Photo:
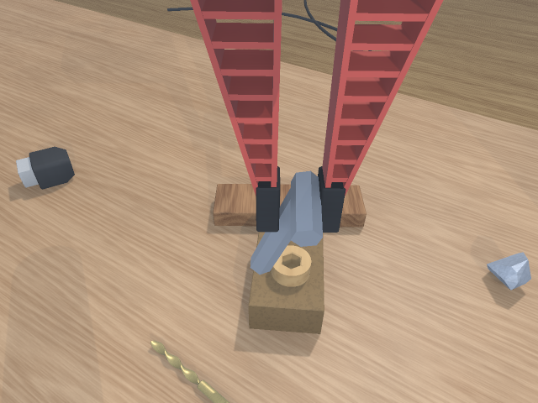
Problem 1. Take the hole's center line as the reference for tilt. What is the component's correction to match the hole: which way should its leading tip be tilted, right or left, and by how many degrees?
Right, 17.4 degrees
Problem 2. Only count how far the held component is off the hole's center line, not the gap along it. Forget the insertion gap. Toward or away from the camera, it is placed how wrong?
Too much toward the camera
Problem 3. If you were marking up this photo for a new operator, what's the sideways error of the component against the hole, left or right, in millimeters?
Left, 13.2 mm
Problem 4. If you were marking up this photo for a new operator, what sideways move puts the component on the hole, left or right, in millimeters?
Right, 13.2 mm
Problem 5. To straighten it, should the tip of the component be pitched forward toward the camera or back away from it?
The tip should be pitched forward toward the camera.
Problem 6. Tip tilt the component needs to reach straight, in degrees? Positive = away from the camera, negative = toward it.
-10.8°
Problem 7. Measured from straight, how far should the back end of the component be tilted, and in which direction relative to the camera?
10.8°, away from the camera
